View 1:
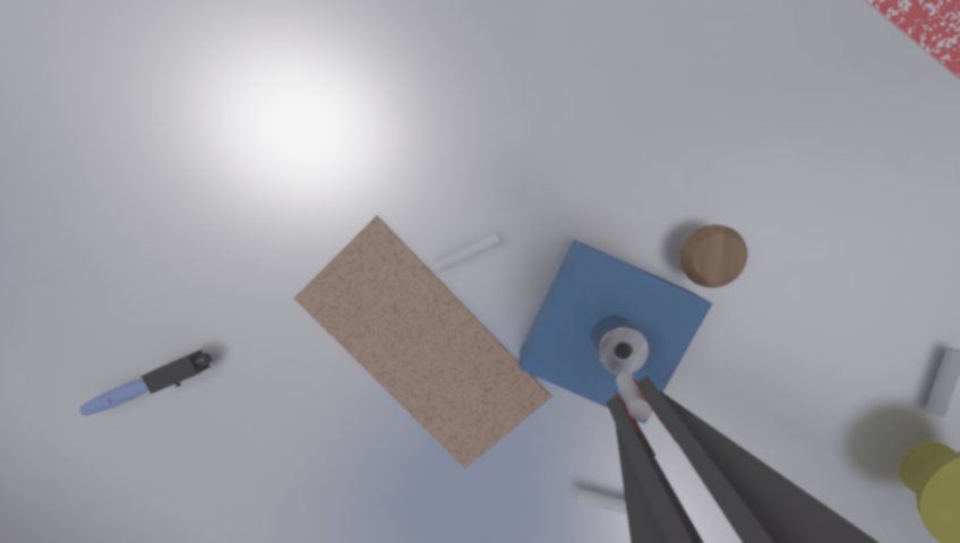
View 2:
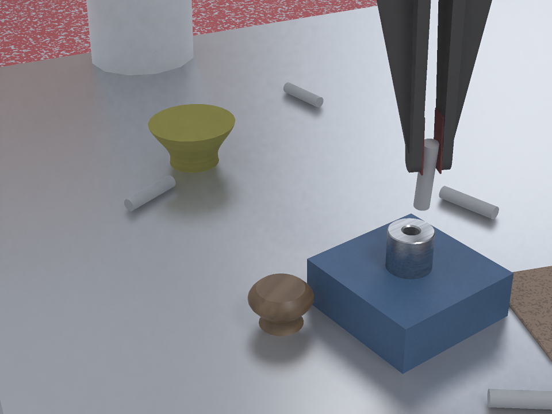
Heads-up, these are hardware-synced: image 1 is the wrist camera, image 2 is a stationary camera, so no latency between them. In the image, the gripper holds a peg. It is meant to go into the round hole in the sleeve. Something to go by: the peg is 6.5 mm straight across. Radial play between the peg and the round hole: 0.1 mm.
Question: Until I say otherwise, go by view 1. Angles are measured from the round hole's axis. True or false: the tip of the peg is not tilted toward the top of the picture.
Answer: True
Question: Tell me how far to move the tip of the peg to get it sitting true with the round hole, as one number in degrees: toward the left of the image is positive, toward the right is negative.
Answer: 6°
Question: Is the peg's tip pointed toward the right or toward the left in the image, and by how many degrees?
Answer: Toward the right, 6°
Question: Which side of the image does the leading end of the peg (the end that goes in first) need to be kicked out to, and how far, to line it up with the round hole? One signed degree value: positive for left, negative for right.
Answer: 6°
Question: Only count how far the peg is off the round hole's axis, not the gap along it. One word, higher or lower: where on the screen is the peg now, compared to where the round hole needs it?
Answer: lower
